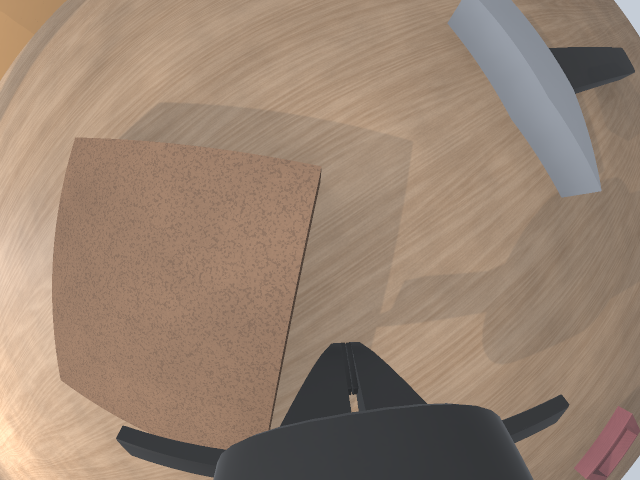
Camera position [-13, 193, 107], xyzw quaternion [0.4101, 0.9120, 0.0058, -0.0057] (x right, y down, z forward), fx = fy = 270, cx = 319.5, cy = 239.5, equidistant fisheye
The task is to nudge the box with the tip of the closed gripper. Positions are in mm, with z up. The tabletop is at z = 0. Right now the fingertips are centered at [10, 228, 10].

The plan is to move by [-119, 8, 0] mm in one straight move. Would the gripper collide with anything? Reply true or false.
false

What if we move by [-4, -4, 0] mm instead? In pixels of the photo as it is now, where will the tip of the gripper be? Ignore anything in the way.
[344, 332]
